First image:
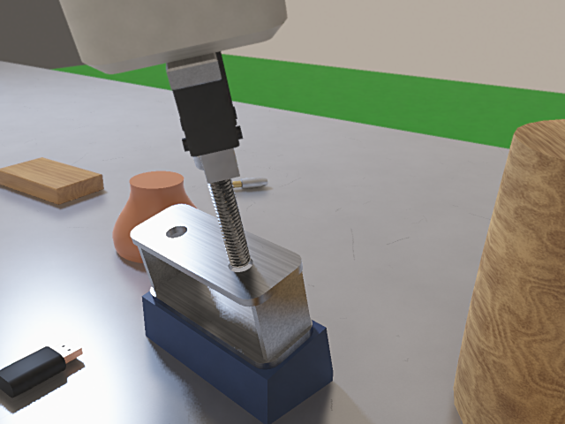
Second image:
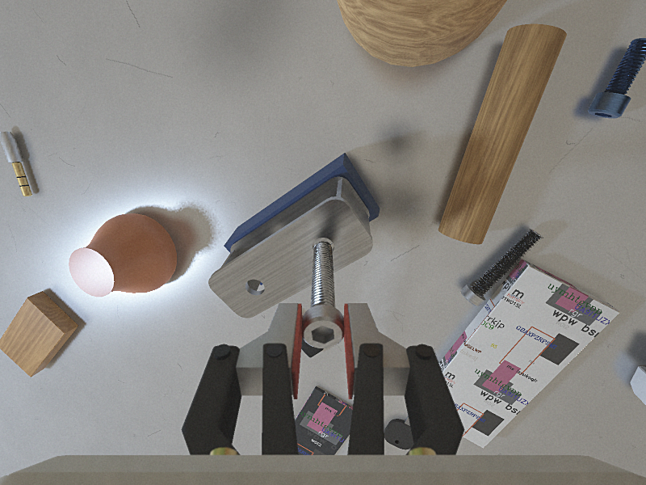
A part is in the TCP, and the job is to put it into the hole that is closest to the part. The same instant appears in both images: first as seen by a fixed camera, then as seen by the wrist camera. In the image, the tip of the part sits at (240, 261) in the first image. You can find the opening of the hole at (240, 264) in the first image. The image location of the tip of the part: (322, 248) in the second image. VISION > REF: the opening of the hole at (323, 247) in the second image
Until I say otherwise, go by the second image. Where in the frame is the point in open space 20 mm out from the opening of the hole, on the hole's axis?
(319, 268)

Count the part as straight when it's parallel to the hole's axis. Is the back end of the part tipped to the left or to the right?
right

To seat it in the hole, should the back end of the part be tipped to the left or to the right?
left

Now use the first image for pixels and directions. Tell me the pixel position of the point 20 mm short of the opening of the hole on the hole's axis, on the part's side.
(231, 227)

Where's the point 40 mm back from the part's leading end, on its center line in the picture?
(221, 187)

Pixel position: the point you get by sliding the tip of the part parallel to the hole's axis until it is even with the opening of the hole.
(240, 263)

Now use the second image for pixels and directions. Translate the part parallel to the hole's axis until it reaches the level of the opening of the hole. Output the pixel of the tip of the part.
(323, 247)

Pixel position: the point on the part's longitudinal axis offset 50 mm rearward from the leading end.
(322, 314)

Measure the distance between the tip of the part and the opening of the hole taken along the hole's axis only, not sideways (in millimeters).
1.6 mm

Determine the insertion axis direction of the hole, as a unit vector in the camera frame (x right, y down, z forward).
[0.08, -0.48, 0.88]
